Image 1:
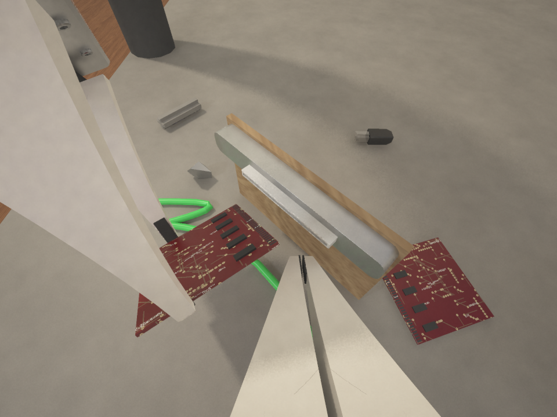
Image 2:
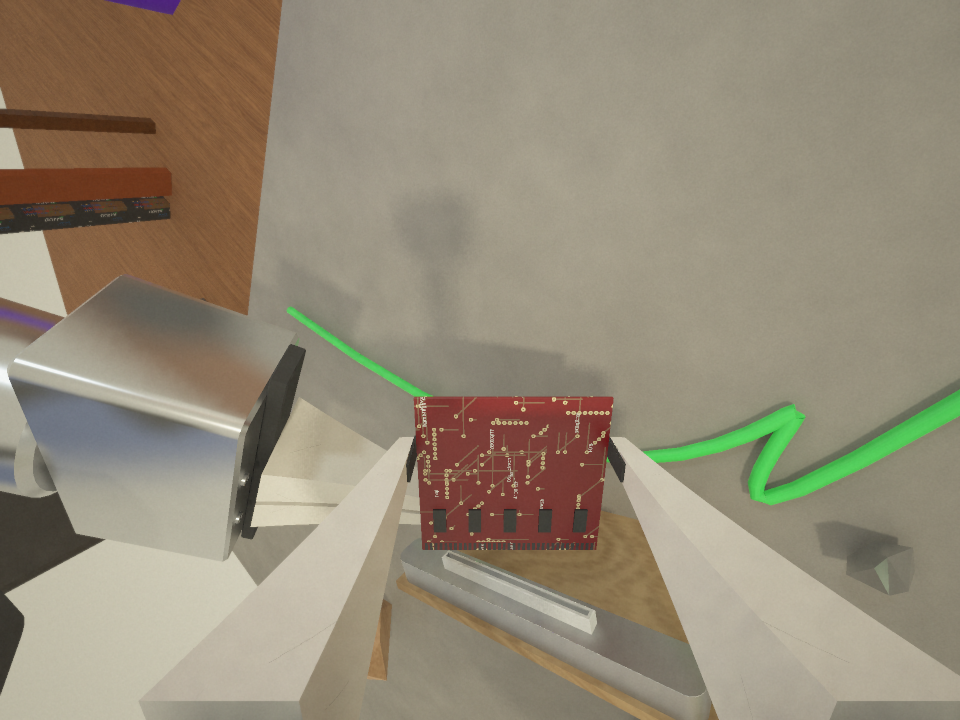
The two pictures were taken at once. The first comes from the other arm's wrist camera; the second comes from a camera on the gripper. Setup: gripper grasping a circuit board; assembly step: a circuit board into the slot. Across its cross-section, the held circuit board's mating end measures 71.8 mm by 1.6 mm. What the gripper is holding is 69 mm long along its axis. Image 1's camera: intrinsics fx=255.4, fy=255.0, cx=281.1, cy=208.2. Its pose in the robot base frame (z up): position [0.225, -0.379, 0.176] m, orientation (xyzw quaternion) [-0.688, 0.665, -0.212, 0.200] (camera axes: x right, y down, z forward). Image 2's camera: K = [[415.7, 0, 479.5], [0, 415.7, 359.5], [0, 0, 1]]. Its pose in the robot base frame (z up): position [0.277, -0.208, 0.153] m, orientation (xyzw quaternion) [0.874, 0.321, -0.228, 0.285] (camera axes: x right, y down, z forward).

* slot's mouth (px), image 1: (281, 206)
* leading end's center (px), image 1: (253, 219)
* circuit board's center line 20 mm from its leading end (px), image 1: (223, 238)
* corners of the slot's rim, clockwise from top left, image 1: (243, 173), (326, 243), (325, 245), (243, 175)
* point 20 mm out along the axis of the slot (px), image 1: (256, 226)
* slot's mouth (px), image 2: (509, 580)
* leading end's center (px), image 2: (509, 549)
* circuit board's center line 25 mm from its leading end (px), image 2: (510, 498)
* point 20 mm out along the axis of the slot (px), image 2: (500, 542)
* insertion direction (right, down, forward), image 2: [0.20, 0.94, 0.29]
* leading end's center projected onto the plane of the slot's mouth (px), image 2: (516, 584)
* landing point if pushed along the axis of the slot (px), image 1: (276, 202)
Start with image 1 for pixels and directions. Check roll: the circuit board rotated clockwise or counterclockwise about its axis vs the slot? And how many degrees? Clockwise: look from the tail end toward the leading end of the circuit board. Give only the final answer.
36.2 degrees counterclockwise
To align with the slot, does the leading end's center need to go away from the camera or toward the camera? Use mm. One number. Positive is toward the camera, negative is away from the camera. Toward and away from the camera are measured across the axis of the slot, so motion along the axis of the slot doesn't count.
2
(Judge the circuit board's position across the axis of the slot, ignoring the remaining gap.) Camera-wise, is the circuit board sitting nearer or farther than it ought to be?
farther
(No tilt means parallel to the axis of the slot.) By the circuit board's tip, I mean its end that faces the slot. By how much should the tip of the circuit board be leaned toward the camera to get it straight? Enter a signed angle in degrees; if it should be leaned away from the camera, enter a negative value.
-9.3°
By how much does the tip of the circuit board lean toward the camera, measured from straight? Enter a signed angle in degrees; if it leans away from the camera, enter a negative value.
9.3°
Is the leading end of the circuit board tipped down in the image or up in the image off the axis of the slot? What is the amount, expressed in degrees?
6.9 degrees down
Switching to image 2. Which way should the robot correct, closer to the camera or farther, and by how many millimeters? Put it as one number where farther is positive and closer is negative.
+3 mm
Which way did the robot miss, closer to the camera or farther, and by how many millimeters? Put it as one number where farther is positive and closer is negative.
-3 mm
